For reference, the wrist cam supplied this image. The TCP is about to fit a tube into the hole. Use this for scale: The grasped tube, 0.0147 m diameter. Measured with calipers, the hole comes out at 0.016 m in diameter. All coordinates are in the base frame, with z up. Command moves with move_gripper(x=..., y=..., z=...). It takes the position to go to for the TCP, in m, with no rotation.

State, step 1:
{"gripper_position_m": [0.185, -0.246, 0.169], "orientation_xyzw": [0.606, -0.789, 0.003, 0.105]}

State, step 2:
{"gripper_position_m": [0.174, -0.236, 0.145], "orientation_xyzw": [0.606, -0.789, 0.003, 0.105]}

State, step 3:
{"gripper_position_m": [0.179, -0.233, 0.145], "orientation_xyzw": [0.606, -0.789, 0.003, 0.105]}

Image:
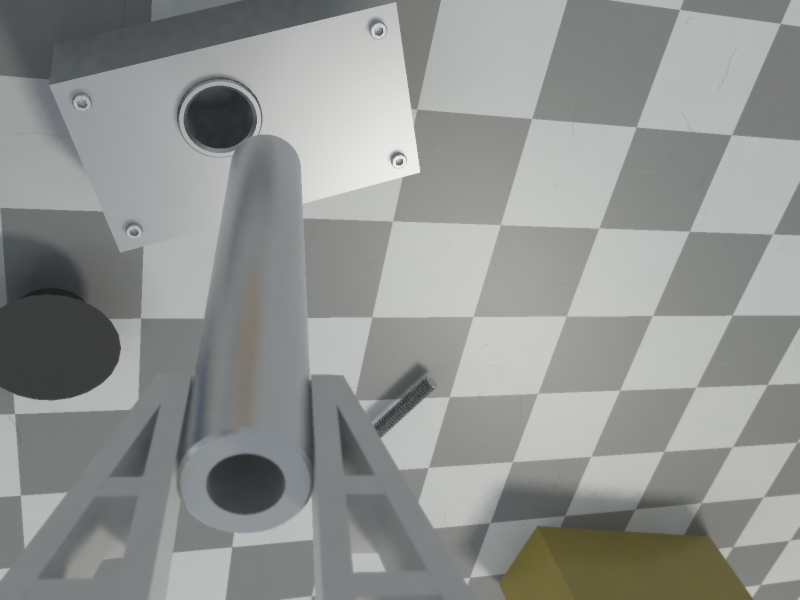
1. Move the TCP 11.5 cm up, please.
move_gripper(x=0.179, y=-0.233, z=0.260)

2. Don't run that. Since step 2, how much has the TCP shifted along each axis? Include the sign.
[0.005, 0.003, 0.000]

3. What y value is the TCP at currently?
-0.233
